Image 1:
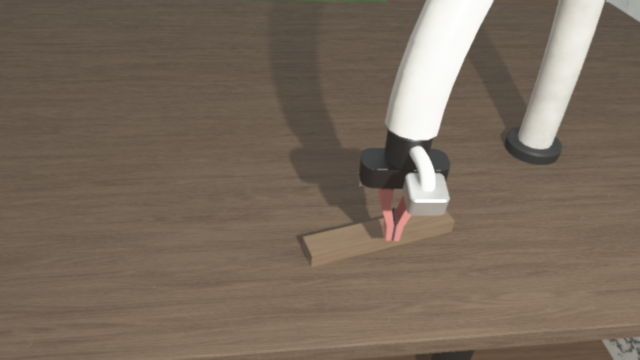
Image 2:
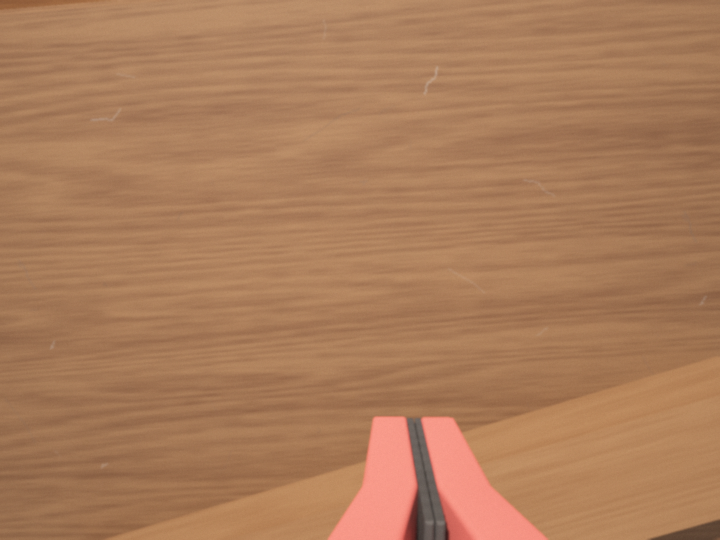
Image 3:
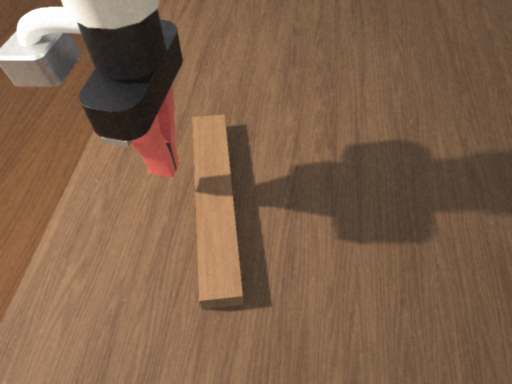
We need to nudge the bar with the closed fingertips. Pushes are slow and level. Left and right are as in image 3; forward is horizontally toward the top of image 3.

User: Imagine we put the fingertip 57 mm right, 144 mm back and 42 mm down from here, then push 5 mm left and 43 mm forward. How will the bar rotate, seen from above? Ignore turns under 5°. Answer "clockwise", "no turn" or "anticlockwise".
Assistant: no turn
